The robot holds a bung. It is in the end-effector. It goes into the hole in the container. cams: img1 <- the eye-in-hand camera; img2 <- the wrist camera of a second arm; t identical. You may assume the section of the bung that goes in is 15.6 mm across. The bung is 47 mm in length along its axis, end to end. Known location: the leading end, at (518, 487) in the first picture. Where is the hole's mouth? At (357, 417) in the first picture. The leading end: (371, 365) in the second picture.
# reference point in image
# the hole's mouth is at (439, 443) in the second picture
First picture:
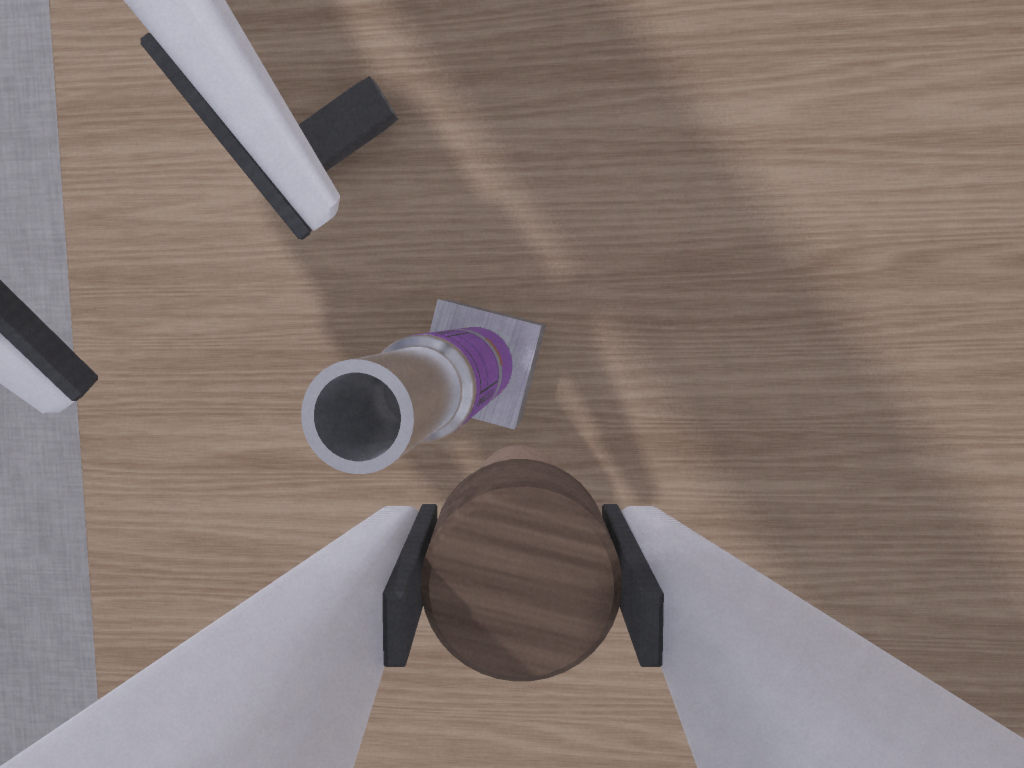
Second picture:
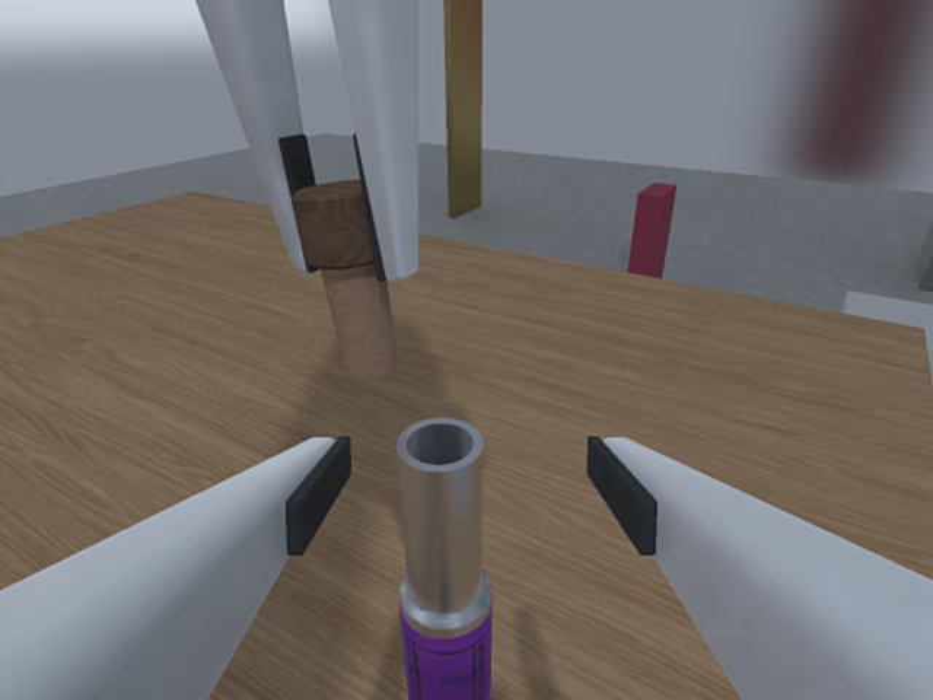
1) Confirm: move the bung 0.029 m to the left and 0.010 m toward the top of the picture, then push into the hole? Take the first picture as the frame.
No. Swing the bung's rear end 6° to the left, pivoting on its leading end. Then make that move, and push it straight in.

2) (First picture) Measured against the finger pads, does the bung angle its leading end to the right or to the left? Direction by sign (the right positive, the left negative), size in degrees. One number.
0
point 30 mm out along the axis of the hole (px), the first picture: (291, 446)
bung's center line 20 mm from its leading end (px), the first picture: (519, 520)
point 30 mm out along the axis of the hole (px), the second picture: (435, 329)
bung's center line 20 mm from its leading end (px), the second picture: (358, 294)
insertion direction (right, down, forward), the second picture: [0.01, 0.88, 0.48]
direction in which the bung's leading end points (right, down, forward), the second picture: [0.10, 0.91, 0.41]
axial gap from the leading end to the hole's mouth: 0.007 m
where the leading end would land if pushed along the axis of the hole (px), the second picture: (373, 387)
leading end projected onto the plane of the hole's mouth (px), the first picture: (522, 478)

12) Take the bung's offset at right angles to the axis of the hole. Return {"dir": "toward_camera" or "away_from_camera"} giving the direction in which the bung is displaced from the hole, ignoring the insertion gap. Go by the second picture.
{"dir": "away_from_camera"}

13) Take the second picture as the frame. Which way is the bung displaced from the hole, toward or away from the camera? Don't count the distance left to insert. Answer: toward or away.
away
